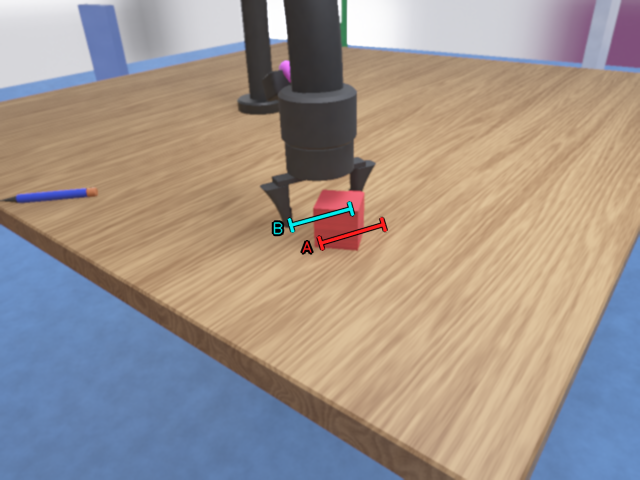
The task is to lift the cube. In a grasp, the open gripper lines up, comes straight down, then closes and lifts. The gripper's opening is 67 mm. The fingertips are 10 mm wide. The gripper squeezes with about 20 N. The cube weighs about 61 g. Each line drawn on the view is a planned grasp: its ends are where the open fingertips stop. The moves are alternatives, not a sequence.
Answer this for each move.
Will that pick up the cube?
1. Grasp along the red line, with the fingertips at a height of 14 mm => No.
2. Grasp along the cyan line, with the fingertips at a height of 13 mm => No.
